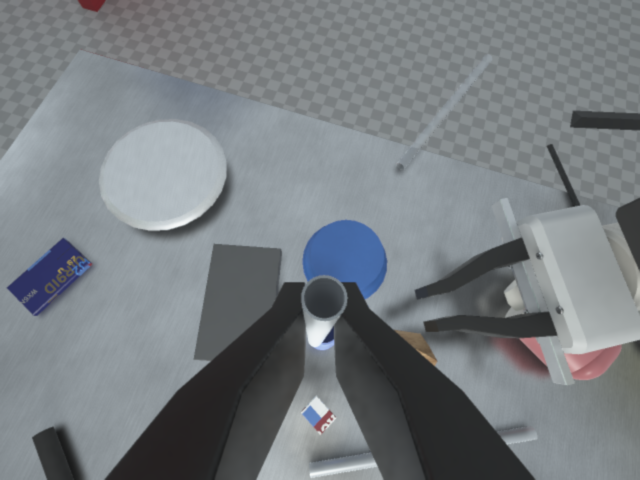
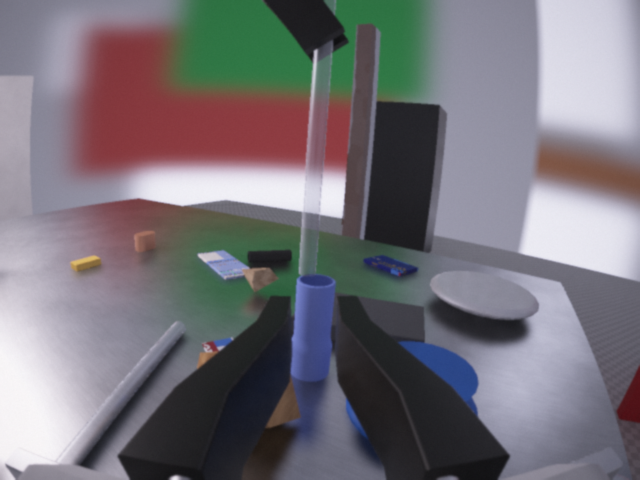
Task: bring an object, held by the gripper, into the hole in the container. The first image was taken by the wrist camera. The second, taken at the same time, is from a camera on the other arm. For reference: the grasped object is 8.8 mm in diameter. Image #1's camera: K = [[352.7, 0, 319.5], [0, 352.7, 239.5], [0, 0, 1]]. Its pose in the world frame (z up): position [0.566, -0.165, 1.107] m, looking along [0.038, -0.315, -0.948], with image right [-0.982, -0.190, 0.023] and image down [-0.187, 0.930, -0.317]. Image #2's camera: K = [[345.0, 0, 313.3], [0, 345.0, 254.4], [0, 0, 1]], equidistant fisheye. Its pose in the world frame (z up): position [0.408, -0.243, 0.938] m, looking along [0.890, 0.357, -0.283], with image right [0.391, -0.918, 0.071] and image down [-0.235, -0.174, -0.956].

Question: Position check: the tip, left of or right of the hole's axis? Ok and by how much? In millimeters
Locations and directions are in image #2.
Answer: left, 5 mm
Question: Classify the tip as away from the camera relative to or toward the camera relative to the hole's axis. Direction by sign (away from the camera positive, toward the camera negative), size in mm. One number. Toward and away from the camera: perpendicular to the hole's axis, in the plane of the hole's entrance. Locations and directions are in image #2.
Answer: +7
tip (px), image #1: [315, 339]
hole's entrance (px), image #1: [324, 329]
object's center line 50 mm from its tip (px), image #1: [316, 334]
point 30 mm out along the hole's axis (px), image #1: [326, 325]
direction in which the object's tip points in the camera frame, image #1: [-0.02, 0.32, 0.95]
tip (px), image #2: [307, 273]
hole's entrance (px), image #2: [316, 280]
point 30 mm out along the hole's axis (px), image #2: [320, 222]
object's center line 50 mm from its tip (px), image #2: [313, 178]
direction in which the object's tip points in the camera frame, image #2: [-0.07, 0.96, 0.28]
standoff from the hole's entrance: 1 mm
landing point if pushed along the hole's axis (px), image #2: [307, 274]
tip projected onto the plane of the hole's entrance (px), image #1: [315, 339]
